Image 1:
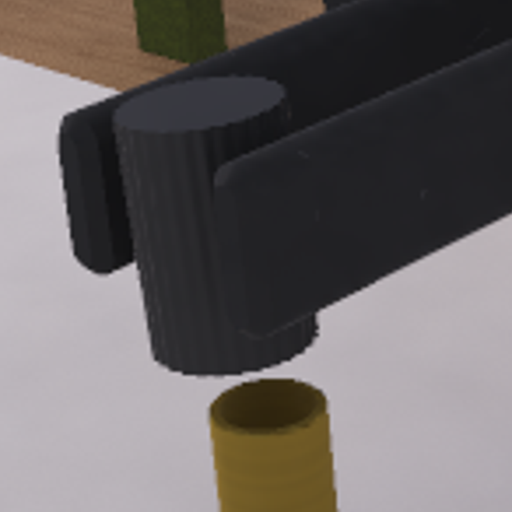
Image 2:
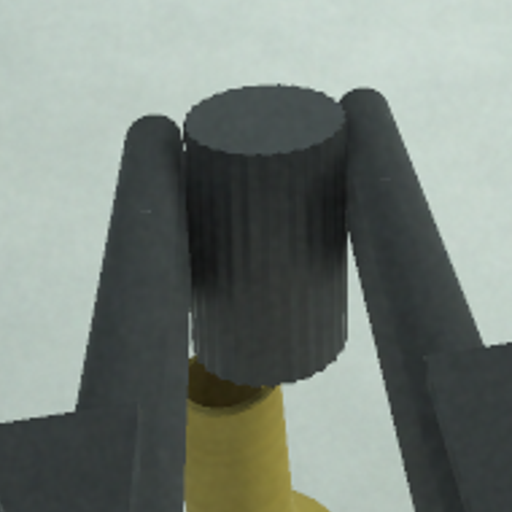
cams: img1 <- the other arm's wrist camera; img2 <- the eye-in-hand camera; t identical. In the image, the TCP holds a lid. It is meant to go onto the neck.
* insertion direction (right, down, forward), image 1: [0.12, 0.91, 0.40]
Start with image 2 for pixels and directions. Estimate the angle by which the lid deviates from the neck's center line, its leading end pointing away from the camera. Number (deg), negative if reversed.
1
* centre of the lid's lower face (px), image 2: (270,333)
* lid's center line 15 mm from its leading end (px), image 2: (267,209)
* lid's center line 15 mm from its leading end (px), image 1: (214,204)
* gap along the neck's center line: 5.3 mm
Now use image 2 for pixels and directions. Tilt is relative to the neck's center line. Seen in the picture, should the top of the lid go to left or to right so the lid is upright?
left
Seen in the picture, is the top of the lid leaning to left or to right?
right
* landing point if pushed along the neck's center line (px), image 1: (239,385)
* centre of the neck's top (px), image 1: (267,405)
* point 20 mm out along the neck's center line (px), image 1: (248,226)
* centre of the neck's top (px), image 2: (226,376)
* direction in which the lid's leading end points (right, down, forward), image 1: [0.16, 0.93, 0.34]
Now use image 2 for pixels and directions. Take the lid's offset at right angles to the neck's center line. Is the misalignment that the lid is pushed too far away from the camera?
No
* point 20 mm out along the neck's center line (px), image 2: (207,213)
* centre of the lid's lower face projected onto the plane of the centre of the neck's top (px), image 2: (274,375)
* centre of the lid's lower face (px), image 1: (234,340)
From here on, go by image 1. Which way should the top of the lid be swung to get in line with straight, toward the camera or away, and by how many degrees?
Toward the camera, 3°
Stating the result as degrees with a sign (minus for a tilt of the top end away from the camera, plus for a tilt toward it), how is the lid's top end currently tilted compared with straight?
-3°
